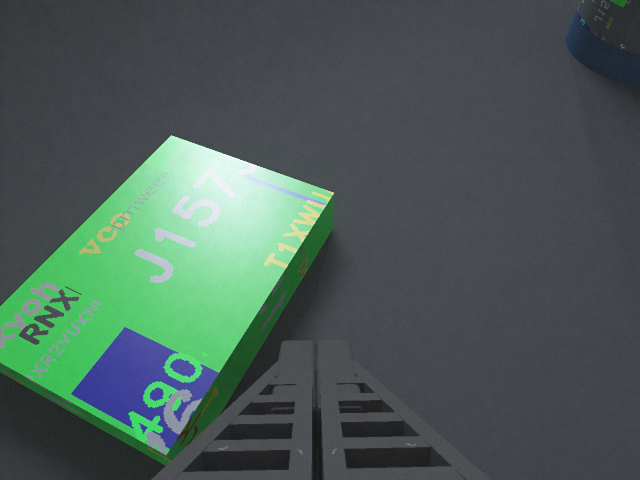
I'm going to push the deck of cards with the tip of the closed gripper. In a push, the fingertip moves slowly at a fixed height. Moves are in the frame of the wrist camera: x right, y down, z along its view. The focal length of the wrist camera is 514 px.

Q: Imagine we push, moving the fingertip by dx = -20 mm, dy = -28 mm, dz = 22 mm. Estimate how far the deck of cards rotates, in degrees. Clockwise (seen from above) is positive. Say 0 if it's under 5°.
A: -20

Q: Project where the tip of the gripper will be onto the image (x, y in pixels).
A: (255, 267)

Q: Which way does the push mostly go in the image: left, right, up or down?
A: up

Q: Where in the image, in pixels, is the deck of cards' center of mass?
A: (176, 276)

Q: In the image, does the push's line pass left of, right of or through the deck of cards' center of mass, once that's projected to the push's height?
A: Right of it
